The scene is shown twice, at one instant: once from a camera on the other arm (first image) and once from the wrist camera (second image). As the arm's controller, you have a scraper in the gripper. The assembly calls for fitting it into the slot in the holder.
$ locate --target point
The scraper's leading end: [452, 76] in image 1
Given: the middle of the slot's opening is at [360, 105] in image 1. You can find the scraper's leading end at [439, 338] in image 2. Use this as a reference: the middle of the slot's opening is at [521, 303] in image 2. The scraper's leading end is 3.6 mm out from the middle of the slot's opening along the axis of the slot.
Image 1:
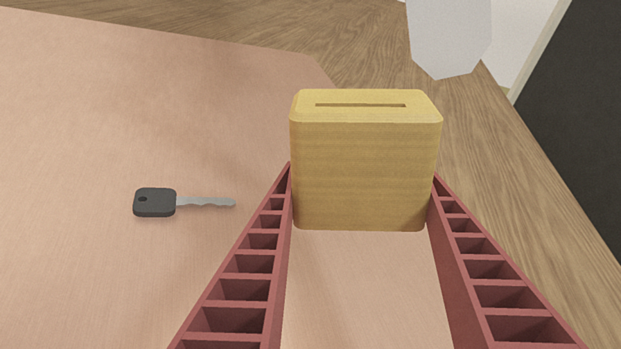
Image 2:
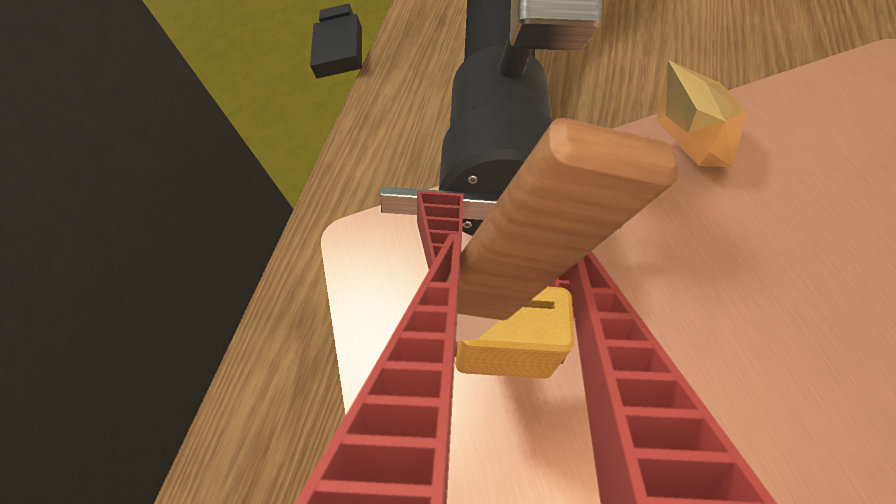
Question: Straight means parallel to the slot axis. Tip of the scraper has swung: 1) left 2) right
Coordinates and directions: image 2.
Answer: 1
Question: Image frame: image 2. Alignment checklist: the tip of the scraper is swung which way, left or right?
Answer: left
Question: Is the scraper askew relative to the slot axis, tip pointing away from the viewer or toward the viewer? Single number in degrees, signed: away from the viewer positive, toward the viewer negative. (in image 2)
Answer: +1
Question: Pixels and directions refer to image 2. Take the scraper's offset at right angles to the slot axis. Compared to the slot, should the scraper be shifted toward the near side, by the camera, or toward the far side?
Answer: Toward the far side, 23.4 mm.
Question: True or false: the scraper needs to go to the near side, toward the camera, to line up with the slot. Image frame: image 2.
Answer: False
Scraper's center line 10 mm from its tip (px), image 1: [450, 43]
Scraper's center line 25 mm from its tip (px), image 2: [458, 318]
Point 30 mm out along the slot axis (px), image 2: [536, 266]
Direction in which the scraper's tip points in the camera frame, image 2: [-0.26, 0.41, 0.88]
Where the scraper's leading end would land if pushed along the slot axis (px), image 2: [439, 342]
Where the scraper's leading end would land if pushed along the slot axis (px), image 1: [450, 87]
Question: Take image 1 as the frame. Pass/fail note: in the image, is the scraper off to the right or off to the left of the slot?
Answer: Off to the right
